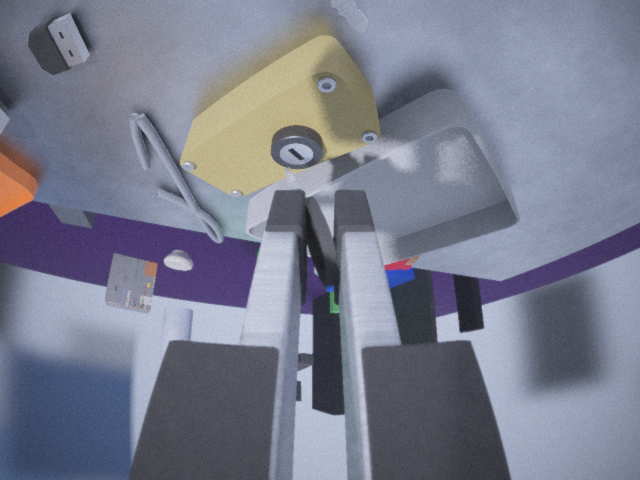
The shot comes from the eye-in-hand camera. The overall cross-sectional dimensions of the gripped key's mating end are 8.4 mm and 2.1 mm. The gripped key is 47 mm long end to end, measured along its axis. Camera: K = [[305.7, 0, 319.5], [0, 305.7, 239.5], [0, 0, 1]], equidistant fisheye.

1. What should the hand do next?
Swing the gripped key's back end 16° left and 21° to the far side, pivoting on its tip. Roll it 34° counterclockwise, as seen from its back end. Shift the gripped key 3.2 mm right and 13.8 mm to the far side. Then slide it straight in.
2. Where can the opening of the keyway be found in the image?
(296, 154)
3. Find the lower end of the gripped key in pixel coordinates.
(287, 170)
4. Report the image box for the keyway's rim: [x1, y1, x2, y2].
[287, 147, 305, 160]
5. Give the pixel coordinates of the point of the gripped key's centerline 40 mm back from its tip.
(322, 253)
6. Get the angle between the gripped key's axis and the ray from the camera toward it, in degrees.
36°
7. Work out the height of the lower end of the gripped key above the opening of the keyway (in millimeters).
19.1 mm
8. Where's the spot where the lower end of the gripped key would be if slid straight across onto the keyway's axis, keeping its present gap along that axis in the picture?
(294, 191)
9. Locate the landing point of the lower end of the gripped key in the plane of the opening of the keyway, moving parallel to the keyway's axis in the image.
(290, 132)
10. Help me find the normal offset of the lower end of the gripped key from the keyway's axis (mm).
14.2 mm
